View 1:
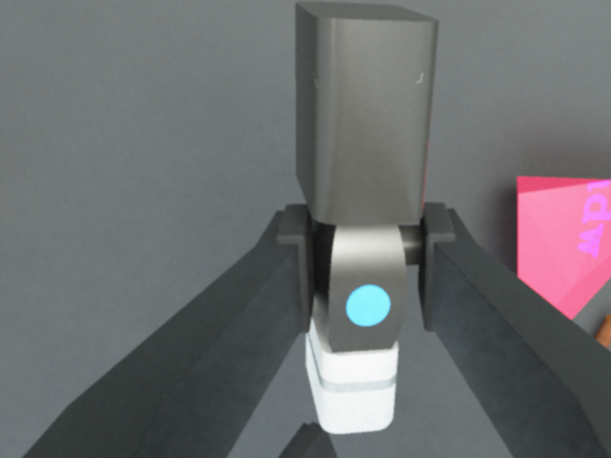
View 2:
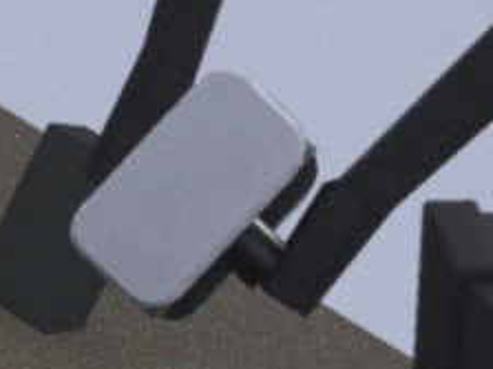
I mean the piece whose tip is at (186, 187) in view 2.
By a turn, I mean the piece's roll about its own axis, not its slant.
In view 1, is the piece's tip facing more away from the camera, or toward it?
Away
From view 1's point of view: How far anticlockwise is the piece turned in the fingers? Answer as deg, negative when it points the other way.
11
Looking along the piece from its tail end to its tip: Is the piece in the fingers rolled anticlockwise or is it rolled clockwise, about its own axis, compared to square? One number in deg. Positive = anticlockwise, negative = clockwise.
11
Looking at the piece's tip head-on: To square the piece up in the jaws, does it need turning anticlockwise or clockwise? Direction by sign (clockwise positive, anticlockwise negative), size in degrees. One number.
-11
